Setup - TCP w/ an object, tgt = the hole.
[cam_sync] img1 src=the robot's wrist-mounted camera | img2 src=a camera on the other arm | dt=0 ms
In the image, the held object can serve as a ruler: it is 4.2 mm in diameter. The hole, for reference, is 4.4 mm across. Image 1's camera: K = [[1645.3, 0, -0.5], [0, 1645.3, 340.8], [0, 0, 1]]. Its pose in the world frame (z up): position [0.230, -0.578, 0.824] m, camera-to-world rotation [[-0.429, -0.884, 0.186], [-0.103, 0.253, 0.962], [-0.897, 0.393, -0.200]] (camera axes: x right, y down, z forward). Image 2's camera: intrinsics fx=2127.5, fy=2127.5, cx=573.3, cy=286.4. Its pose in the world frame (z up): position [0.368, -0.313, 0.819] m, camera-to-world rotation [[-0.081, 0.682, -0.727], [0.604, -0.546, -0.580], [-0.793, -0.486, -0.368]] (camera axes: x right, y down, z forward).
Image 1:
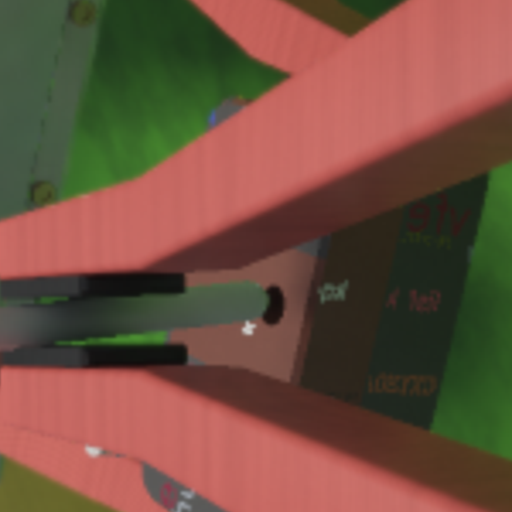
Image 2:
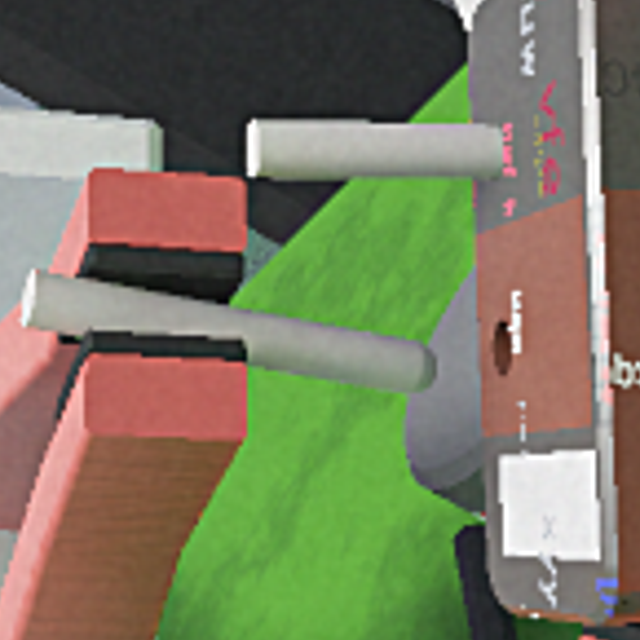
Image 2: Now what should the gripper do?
Swing the object's rear end 11.0° down in the image and 3.6° away from the camera, pivoting on its tip. Move the object 1.7 mm up in the image and 4.0 mm towards the camera. Then push it straight in.
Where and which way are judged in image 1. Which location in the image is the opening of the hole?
(272, 305)
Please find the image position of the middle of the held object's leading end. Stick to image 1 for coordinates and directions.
(264, 299)
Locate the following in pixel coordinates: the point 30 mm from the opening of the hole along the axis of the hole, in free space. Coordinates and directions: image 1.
(24, 286)
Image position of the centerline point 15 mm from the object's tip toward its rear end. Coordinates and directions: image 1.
(133, 313)
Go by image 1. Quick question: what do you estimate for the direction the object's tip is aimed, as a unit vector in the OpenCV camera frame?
[0.93, -0.11, 0.34]
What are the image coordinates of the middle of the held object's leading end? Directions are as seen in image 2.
(435, 372)
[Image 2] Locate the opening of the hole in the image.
(502, 348)
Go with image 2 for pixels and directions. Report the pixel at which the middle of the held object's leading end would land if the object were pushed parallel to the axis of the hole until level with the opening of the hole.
(486, 370)
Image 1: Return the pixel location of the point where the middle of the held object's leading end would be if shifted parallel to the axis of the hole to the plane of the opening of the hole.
(297, 301)
